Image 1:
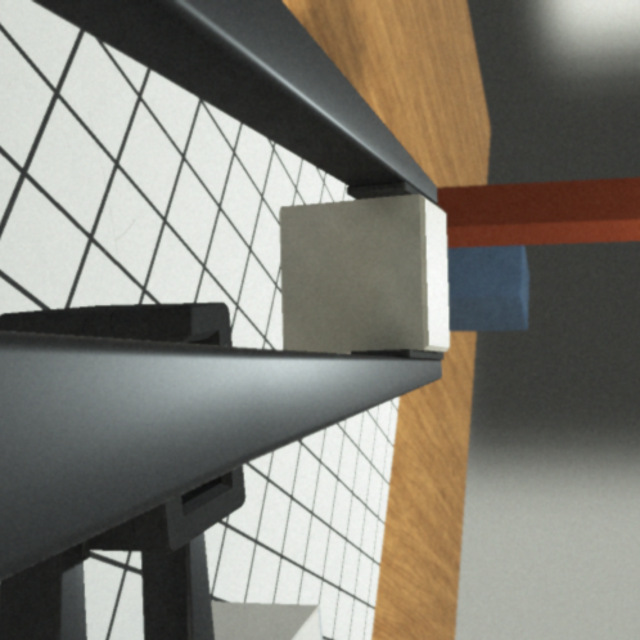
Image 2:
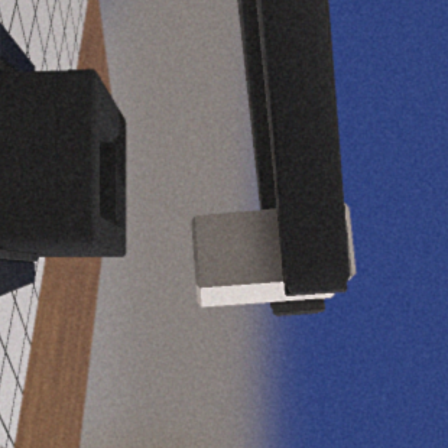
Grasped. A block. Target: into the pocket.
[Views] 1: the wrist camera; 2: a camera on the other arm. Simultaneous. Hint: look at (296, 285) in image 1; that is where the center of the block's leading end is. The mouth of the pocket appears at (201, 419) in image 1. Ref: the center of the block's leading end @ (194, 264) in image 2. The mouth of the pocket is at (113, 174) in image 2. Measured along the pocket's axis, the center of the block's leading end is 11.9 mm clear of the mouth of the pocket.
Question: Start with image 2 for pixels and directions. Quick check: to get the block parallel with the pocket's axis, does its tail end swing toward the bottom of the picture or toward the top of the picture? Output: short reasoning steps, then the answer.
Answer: Leading end at (194, 264)
10 mm back along its center line: (251, 260)
If it were straight, that would be at (251, 264)
The difference has a component of 4.1 px toward the top of the picture
At about 5.67 px/mm, that's 4.1 / 5.67 = 0.7 mm
Its tail end leans asin(0.7 / 10) = 4° that way, so its leading end points toward the bottom of the picture
Answer: Down

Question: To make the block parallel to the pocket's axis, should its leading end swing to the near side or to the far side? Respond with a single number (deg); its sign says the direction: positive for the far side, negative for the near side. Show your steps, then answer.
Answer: If it were straight, the block would be seen about 88° from end-on
It's seen about 90° from end-on
Its tail end leans 90 - 88 = 2° to the far side, so its leading end points to the near side
Answer: 2

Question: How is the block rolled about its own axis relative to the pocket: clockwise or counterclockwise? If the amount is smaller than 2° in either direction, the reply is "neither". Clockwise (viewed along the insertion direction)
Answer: Clockwise

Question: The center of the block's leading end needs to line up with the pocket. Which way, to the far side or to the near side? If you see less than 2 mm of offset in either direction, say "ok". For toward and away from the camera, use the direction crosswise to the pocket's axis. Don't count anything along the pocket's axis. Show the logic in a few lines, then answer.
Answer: Image 2: leading end at (194, 264), pocket at (113, 174)
Image 1: leading end at (296, 285), pocket at (201, 419)
Let g be the gap along the axis, d the offset away from image 2's camera, and s the offset downward in image 2
s ≈ 15.1 mm
In image 2 it looks 14.2 mm out along the axis: 0.99 g + 0.13 d - 0.01 s = 14.2
In image 1 it looks -23.0 mm across the axis (down is positive): -0.96 d - 0.28 s = -23.0
Solving: g = 11.9 mm, d = 19.6 mm
Answer: Near side

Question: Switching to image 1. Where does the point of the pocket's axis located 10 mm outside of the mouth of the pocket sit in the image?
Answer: (260, 419)

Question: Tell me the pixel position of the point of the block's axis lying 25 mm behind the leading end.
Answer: (435, 276)

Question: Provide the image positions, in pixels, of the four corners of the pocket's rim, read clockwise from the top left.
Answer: (171, 346), (215, 338), (228, 482), (187, 506)

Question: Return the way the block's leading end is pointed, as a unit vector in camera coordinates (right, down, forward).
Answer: [-0.97, 0.02, 0.23]

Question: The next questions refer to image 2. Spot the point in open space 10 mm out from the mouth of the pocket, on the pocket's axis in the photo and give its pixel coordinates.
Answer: (177, 173)

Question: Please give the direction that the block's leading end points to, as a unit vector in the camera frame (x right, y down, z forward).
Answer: [-0.99, 0.08, 0.12]

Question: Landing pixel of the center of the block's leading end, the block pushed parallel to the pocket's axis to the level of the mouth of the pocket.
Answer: (128, 265)

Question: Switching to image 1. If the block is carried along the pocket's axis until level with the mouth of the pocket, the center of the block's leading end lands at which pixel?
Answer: (232, 287)

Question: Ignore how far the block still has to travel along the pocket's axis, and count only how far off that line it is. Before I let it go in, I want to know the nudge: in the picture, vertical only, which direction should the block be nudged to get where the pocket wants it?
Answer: Down

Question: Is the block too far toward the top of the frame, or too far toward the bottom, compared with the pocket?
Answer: Too far toward the top
